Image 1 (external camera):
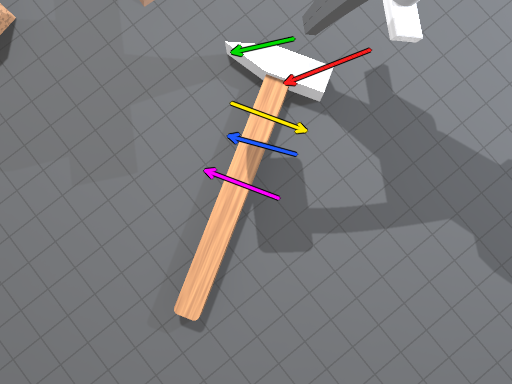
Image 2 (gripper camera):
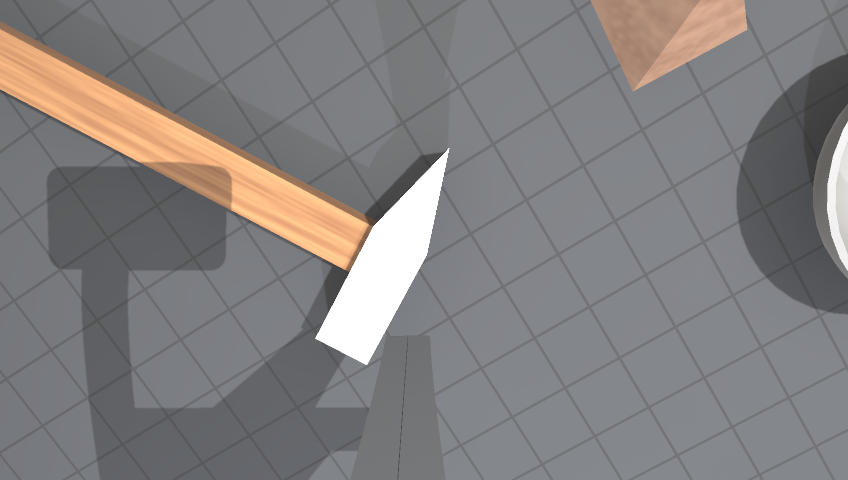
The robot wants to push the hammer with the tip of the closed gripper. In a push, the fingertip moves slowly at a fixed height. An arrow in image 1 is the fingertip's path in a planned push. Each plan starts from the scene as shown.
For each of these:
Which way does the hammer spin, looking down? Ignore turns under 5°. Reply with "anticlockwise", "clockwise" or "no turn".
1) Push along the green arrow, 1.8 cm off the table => anticlockwise
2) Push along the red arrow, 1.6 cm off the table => clockwise
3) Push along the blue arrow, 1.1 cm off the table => clockwise
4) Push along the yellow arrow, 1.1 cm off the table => anticlockwise
